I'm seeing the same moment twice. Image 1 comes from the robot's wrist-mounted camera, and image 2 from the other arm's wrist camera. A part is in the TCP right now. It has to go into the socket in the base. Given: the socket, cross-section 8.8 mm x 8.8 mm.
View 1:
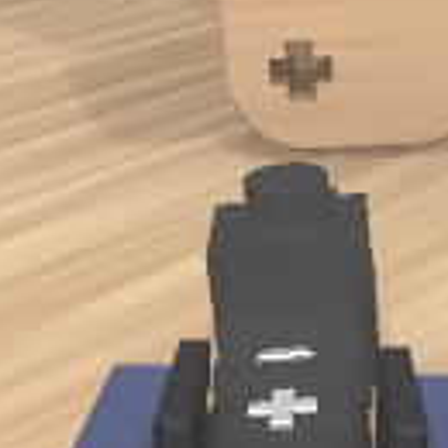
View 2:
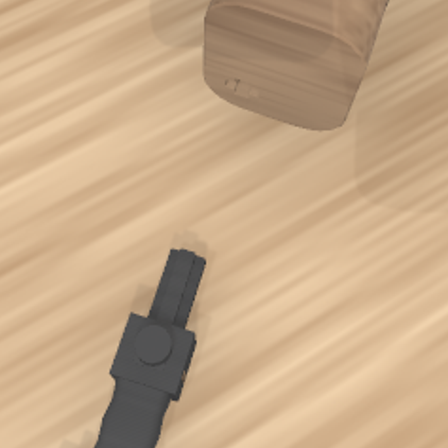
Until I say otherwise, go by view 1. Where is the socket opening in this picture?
(300, 71)
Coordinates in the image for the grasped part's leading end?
(300, 206)
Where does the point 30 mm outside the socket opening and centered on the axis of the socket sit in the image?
(287, 135)
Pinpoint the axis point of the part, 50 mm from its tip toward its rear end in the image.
(292, 423)
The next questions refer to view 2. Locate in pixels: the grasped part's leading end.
(188, 255)
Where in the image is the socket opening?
(242, 88)
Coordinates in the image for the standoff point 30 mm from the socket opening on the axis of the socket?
(201, 193)
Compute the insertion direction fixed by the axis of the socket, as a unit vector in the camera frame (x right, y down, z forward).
[0.32, -0.84, 0.43]
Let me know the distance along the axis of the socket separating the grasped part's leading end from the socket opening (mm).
44.0 mm
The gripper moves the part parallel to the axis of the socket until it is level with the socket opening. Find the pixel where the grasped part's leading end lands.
(248, 98)
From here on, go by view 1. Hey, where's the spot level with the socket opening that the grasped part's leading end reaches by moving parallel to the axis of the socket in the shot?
(317, 98)
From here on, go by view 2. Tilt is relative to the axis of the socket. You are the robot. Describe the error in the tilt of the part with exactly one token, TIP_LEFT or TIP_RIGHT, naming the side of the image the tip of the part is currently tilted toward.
TIP_LEFT
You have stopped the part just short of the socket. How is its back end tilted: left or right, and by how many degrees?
Right, 2°
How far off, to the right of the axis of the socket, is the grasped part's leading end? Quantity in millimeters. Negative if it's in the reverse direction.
2.5
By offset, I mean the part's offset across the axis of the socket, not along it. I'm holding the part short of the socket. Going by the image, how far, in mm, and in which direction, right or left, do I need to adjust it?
2.5 mm, left
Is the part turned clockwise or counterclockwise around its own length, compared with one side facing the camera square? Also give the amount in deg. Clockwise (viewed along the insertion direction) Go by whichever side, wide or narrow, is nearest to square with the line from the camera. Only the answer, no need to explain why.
Counterclockwise, 7°
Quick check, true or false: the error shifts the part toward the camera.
False
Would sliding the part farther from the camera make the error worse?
Yes
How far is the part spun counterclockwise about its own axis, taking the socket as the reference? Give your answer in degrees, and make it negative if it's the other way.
2
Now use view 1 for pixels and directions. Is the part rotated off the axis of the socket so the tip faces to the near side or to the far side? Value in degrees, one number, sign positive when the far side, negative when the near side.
1
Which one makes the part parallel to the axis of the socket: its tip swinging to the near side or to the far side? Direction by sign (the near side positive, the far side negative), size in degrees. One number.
1
